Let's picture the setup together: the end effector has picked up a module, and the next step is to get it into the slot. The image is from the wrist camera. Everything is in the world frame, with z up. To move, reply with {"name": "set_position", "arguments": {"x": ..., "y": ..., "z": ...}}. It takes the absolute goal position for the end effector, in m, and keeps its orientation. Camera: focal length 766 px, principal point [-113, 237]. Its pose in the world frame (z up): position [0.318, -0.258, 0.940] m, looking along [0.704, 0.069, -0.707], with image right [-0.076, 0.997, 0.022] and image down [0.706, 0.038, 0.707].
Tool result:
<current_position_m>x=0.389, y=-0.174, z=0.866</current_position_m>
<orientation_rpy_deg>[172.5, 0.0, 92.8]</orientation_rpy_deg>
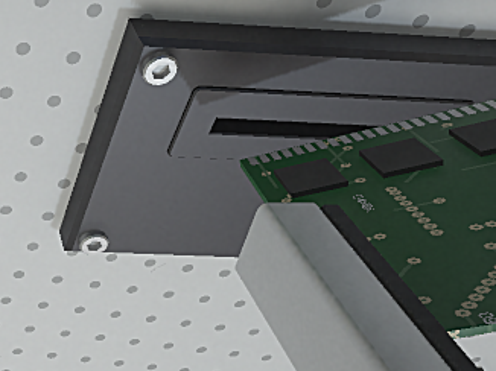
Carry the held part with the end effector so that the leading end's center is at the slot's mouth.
{"name": "set_position", "arguments": {"x": 0.400, "y": -0.171, "z": 0.851}}
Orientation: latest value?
[172.5, 0.0, 92.8]
